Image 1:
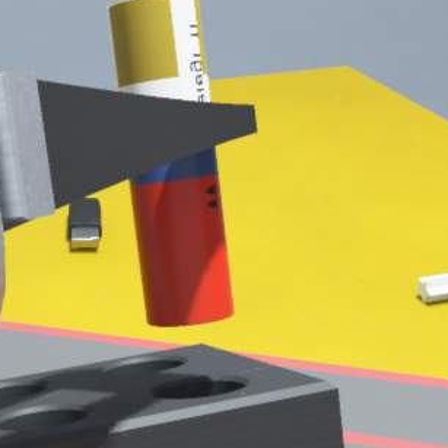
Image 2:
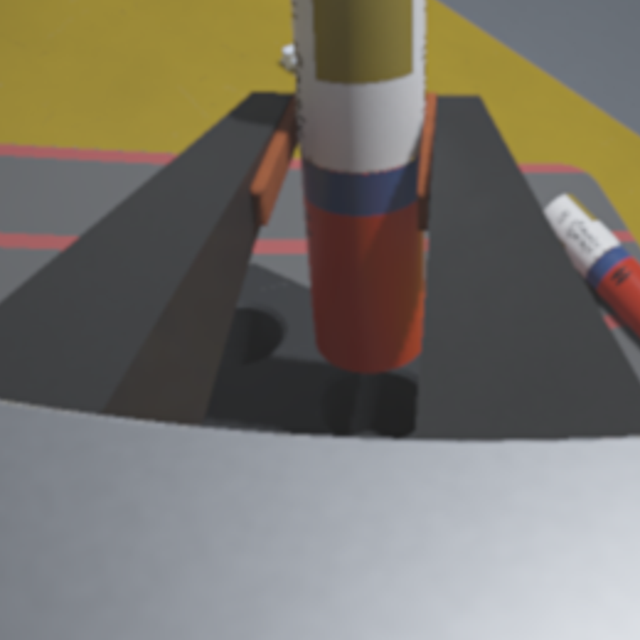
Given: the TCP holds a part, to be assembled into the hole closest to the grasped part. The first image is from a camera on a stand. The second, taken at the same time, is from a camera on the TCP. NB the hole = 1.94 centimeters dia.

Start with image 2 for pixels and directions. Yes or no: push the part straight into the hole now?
Yes. It's lined up and straight, so guide it straight in.

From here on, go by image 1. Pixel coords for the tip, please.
[190, 319]

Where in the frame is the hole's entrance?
[198, 386]

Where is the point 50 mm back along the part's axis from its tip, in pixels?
[161, 76]

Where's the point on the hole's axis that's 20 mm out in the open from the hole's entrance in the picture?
[187, 293]

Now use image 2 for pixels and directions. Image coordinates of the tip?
[370, 339]

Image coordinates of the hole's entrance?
[373, 402]

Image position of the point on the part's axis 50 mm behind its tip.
[358, 53]

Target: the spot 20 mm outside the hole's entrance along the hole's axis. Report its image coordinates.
[368, 312]

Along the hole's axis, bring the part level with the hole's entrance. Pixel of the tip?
[373, 401]

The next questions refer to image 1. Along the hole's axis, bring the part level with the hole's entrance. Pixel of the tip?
[198, 386]

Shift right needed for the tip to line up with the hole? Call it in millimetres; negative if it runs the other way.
0.0
